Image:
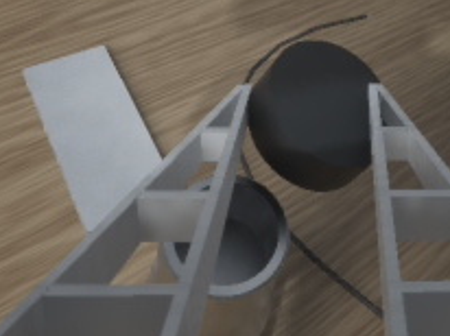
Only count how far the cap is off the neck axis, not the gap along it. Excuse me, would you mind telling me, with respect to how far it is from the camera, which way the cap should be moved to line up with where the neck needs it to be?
Nearer the camera
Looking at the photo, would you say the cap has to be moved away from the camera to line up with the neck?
No
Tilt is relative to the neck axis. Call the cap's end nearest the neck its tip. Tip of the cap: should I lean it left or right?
Right.
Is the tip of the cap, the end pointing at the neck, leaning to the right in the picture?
No
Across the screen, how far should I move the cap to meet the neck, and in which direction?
9.4 mm to the left
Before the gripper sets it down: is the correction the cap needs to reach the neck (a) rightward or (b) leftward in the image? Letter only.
b
